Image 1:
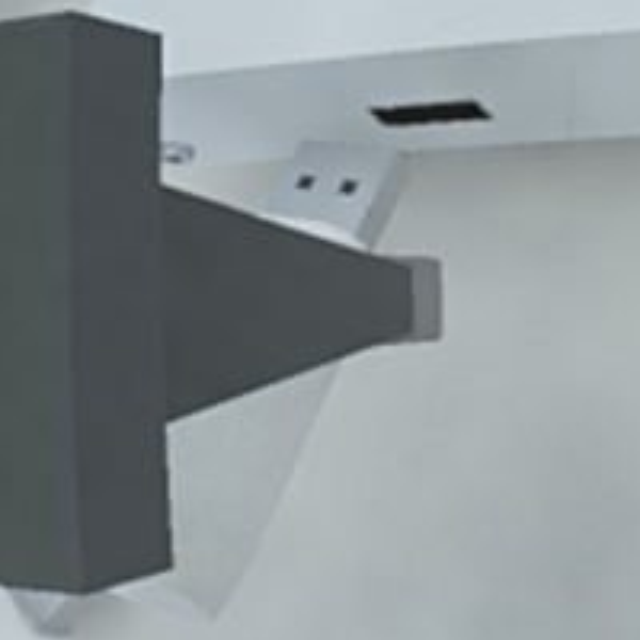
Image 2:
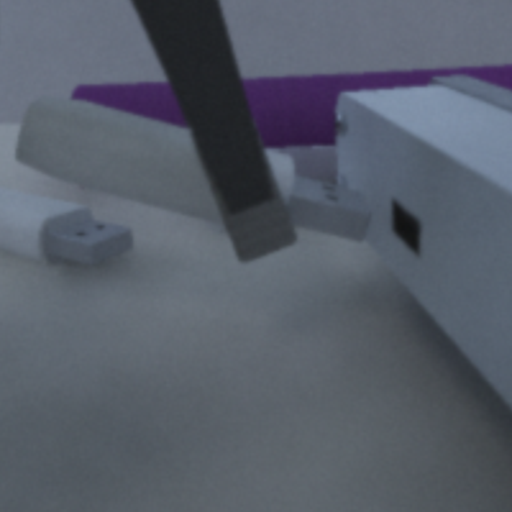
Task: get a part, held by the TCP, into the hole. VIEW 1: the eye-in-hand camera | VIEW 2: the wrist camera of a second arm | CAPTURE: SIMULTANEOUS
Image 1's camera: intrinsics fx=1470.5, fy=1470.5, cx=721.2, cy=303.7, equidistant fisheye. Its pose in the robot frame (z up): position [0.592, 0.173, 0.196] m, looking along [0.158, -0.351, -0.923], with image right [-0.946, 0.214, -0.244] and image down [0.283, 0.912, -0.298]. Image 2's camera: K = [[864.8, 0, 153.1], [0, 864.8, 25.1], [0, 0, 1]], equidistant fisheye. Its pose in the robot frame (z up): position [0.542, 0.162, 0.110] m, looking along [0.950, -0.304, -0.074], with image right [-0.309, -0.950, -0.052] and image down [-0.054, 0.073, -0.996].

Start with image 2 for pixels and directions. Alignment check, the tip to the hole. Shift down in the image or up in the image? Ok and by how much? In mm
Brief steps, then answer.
Tip at (362, 216), hole at (406, 227)
Gap along the axis ≈ 4.1 mm
Pushed straight in, it lands at (389, 213)
Its miss has a component of 15.1 px up in the image
Scale that way ≈ 6.91 px/mm
Offset = 15.1 / 6.91 = 2.2 mm
Answer: Down, 2.2 mm

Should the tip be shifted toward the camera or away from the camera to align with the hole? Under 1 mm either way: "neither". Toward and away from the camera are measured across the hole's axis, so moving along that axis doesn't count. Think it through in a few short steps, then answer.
Image 2: tip at (362, 216), hole at (406, 227)
Image 1: tip at (356, 155), hole at (429, 113)
Let g be the gap along the axis, d the offset away from image 2's camera, and s the offset downward in image 2
s ≈ -2.2 mm
In image 2 it looks 6.2 mm out along the axis: 0.95 g + 0.3 d = 6.2
In image 1 it looks -7.0 mm across the axis (right is positive): -0.69 d + 0.72 s = -7.0
Solving: g = 4.0 mm, d = 7.8 mm
Answer: Toward

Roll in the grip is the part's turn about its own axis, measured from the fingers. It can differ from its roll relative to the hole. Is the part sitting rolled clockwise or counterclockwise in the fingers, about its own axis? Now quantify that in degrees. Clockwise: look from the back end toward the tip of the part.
Clockwise, 1°

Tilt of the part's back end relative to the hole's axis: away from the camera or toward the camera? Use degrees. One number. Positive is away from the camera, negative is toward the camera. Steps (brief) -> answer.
If it were straight, the part would be seen about 75° from end-on
It's seen about 79° from end-on
Its back end leans 79 - 75 = 4° away from the camera, so its tip points toward the camera
Answer: 4

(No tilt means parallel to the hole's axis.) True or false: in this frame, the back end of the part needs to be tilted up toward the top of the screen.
False

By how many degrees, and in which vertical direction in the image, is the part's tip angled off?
19° down
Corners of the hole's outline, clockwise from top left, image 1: (366, 108), (474, 99), (492, 118), (386, 126)
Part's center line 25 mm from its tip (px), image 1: (256, 355)
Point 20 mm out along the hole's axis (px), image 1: (405, 298)
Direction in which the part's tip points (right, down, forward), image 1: [0.27, -0.82, 0.51]
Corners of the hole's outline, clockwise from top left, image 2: (393, 199), (420, 223), (420, 257), (392, 230)
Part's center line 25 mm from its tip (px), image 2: (199, 174)
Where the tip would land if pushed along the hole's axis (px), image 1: (362, 120)

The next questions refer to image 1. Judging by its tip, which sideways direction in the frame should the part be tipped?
Left

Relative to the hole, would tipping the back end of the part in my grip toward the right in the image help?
Yes
